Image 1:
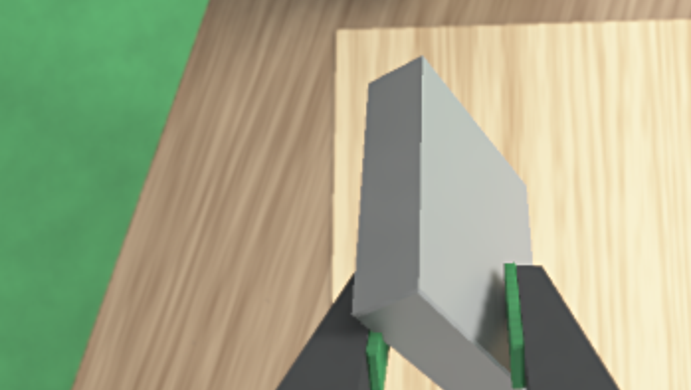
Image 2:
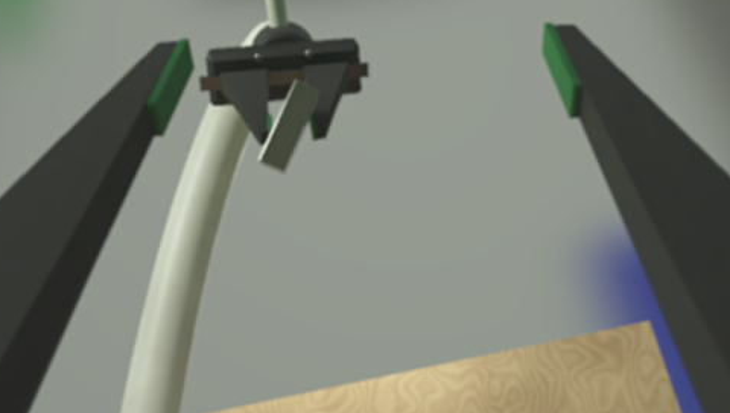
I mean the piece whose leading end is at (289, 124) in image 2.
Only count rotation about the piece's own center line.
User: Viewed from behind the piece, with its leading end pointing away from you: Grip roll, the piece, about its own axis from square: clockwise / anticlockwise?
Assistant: anticlockwise
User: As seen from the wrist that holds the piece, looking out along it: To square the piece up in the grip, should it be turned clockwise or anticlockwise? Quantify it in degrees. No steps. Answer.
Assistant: clockwise, 29 degrees
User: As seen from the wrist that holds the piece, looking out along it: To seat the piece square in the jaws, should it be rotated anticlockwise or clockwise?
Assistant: clockwise
